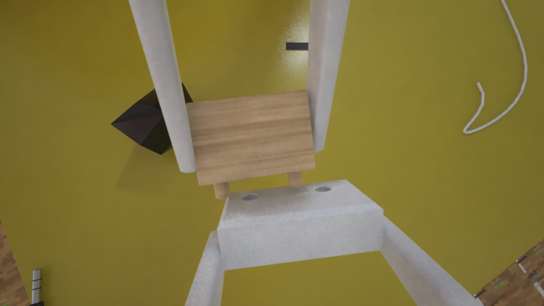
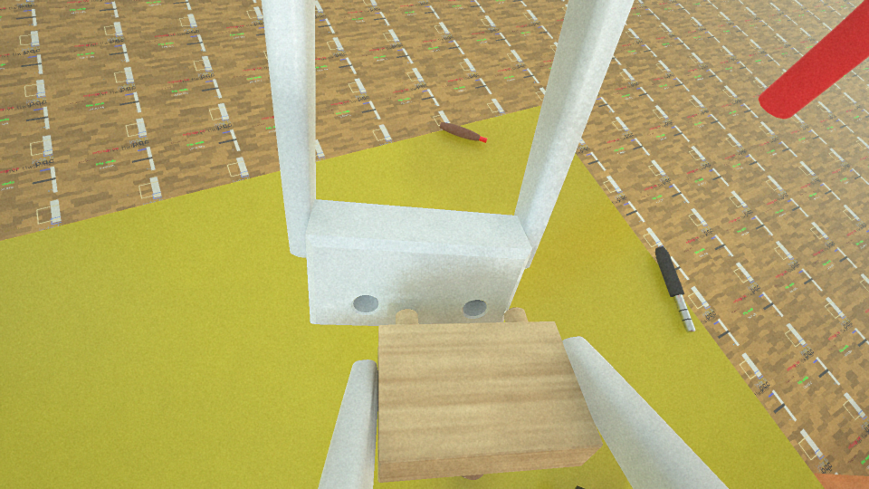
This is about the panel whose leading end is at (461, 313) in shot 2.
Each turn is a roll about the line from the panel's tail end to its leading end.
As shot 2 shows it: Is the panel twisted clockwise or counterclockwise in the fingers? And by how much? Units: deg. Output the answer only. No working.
8 deg clockwise
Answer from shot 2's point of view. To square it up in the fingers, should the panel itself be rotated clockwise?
no
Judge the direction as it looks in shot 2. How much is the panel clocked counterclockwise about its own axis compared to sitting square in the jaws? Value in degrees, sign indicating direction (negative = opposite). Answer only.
-8
